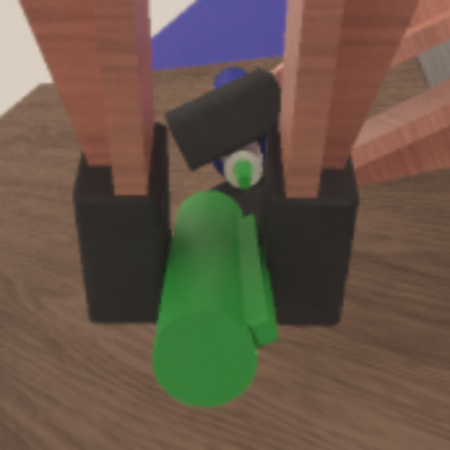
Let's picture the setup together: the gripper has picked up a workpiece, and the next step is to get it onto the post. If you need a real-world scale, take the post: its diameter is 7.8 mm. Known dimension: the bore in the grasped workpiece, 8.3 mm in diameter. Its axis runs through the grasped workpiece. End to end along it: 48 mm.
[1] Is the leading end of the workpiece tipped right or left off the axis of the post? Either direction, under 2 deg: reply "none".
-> none
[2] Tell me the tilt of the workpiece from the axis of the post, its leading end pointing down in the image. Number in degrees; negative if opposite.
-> 0
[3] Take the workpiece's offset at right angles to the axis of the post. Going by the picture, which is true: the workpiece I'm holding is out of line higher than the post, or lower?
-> lower
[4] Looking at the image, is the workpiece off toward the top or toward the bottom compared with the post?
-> It's off toward the bottom of the image.
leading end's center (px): x=209, y=223
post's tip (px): x=244, y=182
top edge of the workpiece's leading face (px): x=209, y=190
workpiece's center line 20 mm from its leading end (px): x=208, y=267
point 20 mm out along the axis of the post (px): x=248, y=214
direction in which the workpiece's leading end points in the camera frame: [-0.01, -0.30, 0.95]
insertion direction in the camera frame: [-0.01, -0.30, 0.95]
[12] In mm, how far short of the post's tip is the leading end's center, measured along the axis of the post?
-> Can't tell exactly from nearly end-on: probably 6 to 22 mm. A look from the side would settle it.
